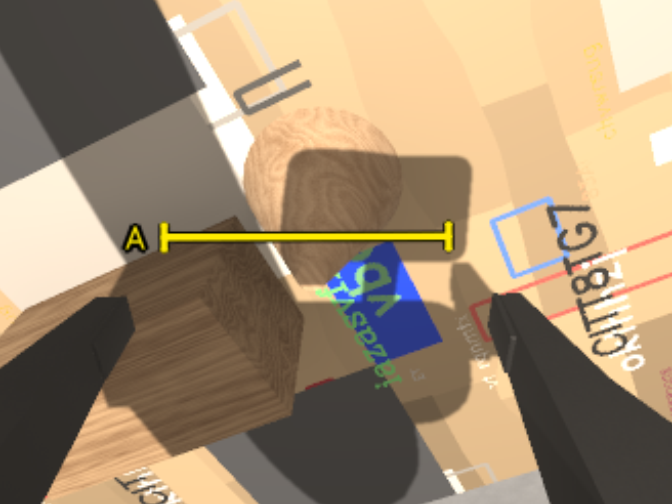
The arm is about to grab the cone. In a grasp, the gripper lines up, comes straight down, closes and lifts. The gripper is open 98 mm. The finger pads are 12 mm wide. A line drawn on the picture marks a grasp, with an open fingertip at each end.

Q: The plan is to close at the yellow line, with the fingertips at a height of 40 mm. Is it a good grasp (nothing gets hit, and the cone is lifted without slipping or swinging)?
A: Yes.
